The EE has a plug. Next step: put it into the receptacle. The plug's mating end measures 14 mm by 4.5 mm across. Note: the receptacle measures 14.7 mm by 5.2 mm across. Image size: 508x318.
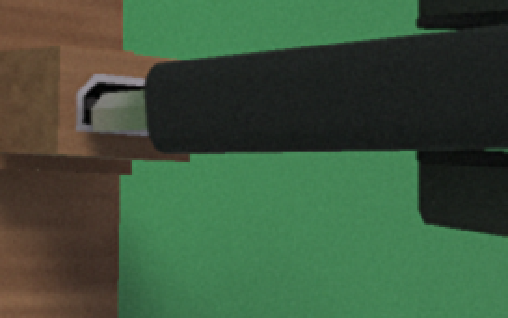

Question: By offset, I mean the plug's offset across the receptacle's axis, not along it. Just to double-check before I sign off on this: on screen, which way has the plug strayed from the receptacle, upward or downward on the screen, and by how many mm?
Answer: Downward, 0.8 mm
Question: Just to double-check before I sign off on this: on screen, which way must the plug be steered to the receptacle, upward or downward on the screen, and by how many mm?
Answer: Upward, 0.8 mm
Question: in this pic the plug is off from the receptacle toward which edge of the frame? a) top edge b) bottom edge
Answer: b
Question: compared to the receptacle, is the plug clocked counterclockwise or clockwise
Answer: counterclockwise
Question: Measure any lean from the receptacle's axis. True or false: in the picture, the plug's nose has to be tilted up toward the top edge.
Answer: True
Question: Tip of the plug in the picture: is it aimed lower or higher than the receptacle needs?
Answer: lower
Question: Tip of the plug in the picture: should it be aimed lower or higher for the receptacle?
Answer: higher
